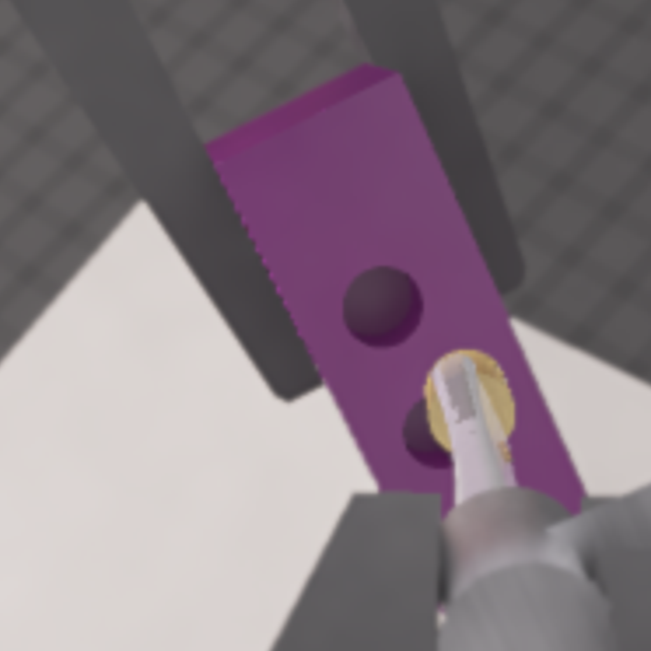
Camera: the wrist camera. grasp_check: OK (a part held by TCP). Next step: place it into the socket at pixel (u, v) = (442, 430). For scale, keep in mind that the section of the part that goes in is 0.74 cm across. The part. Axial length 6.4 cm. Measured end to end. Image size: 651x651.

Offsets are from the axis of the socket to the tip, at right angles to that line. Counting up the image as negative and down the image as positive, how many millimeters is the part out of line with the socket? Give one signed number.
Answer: -9 mm
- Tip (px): (465, 389)
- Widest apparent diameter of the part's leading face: 81 px
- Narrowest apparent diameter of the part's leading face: 78 px
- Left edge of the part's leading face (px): (425, 389)
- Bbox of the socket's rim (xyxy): [403, 391, 480, 468]
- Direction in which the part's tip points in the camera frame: [-0.04, -0.34, 0.94]
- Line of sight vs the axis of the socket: 18 degrees
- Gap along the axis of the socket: 21 mm
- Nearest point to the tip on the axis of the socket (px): (485, 487)
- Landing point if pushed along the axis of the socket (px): (423, 342)
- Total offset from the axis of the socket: 10 mm
